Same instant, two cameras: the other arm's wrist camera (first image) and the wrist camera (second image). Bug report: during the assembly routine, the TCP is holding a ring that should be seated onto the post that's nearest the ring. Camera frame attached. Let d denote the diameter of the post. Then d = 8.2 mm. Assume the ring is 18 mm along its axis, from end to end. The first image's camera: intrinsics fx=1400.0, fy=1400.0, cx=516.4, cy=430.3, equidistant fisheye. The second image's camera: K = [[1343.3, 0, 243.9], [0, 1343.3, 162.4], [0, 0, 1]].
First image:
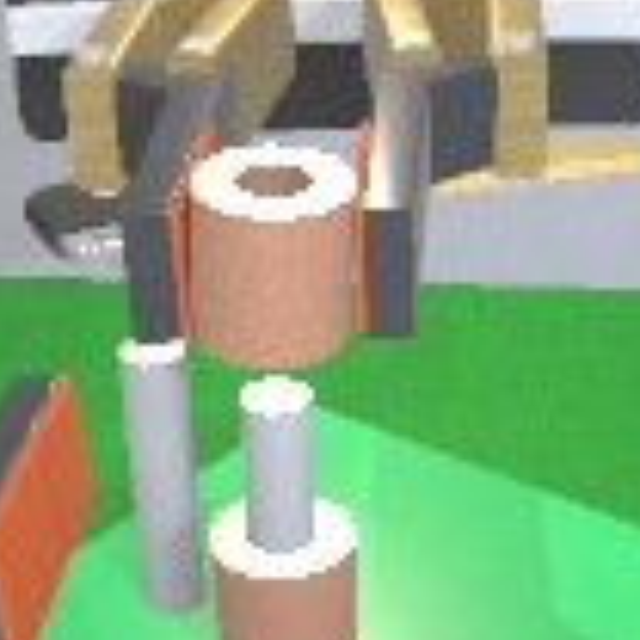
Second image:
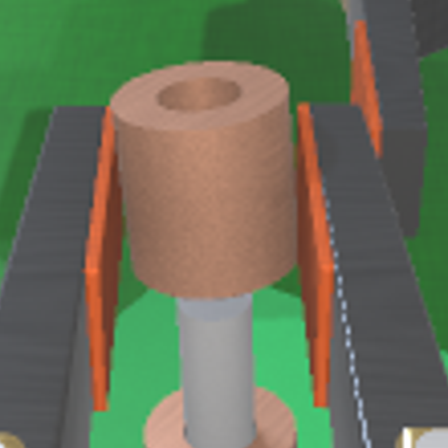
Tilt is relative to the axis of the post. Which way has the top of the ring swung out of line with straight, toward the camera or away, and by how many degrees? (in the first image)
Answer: Toward the camera, 6°
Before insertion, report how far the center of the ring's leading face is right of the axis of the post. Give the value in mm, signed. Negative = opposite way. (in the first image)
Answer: 0
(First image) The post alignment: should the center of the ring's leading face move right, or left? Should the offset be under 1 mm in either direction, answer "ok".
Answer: ok
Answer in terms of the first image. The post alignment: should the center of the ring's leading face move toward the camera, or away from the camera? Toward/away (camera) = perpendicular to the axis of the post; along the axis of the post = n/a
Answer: Toward
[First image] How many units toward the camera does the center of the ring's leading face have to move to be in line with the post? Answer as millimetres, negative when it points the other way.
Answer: 3
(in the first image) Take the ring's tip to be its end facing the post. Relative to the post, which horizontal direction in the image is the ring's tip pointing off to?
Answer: Left
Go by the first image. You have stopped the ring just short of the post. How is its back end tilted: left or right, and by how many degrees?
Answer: Right, 2°
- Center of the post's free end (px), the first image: (274, 396)
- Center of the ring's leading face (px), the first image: (270, 328)
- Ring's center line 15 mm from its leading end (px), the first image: (272, 209)
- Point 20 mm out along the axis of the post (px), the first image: (268, 231)
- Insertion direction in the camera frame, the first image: [-0.05, 0.86, 0.50]
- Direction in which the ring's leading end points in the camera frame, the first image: [-0.10, 0.81, 0.57]
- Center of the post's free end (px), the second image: (214, 298)
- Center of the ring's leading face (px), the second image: (216, 257)
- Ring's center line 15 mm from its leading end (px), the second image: (202, 126)
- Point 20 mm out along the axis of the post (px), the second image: (206, 138)
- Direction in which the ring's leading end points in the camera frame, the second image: [0.08, 0.90, 0.43]
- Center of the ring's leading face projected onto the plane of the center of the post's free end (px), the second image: (218, 312)
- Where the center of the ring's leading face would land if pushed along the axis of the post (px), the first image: (273, 385)
